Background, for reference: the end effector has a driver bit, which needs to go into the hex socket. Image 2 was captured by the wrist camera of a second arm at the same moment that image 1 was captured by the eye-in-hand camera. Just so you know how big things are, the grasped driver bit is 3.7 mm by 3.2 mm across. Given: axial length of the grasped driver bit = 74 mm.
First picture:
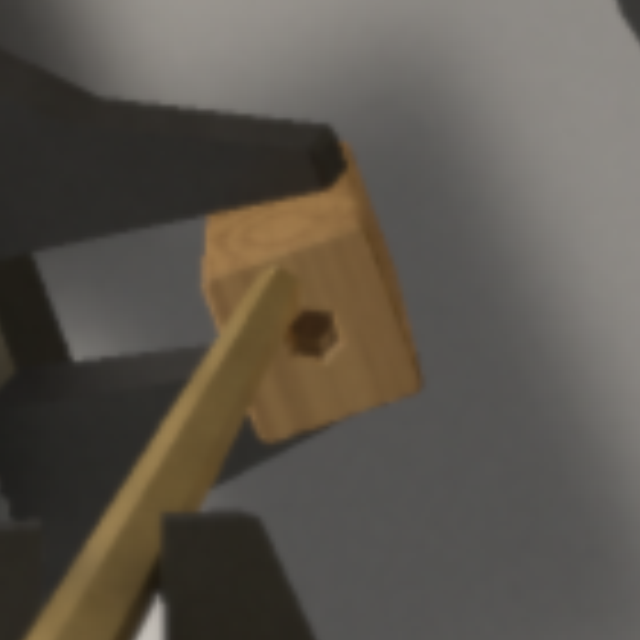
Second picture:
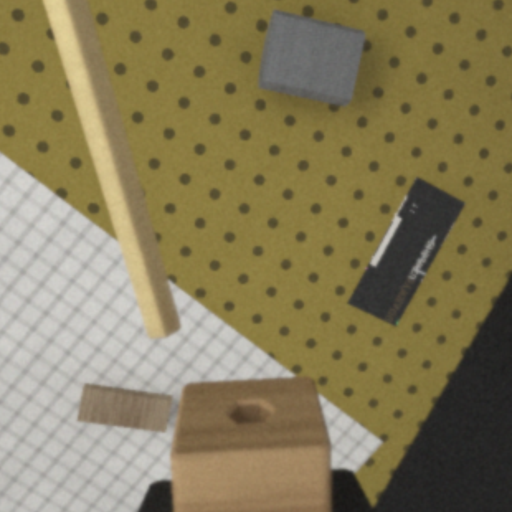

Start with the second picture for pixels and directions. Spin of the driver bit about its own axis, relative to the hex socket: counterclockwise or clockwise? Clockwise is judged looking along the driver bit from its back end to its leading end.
clockwise
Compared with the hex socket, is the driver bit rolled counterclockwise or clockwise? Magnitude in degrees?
clockwise, 20°
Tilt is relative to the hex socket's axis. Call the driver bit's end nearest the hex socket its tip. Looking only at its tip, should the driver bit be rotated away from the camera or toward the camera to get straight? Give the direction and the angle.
Toward the camera, 4°
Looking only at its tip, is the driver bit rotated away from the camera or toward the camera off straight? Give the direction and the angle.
Away from the camera, 4°
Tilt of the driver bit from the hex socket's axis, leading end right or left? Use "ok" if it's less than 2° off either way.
right
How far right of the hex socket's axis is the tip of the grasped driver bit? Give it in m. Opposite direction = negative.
-0.008
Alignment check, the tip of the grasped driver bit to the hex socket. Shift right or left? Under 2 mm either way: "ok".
right
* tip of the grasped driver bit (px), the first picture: (278, 289)
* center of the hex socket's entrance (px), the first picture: (313, 336)
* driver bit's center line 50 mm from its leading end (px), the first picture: (133, 550)
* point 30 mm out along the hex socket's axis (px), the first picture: (331, 531)
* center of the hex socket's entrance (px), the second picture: (249, 410)
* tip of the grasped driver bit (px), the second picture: (164, 330)
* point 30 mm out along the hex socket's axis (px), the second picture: (238, 109)
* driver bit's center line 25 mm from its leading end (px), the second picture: (86, 67)
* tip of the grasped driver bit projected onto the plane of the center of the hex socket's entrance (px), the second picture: (171, 416)
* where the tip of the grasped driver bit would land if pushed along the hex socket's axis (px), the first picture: (276, 246)
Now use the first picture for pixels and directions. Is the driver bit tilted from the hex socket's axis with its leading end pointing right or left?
right
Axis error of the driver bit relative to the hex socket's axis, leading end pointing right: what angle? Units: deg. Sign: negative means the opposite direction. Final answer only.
+8
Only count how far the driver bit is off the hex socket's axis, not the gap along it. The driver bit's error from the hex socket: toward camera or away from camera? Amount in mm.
Toward camera, 8 mm.
